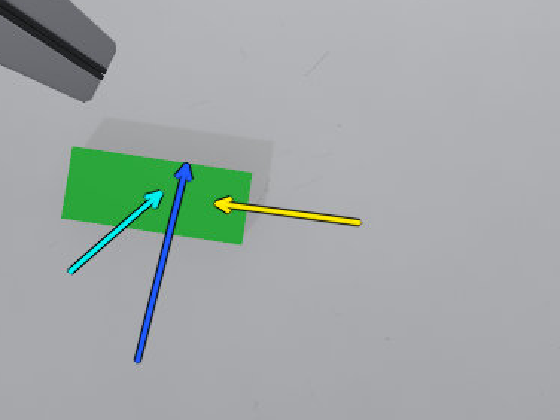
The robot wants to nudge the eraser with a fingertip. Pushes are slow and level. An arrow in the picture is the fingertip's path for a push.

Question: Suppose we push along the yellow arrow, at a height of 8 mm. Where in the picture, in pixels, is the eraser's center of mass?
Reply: (158, 195)

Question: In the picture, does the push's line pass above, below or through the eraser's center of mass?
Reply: Through it

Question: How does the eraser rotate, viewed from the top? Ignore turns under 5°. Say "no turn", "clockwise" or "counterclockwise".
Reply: no turn
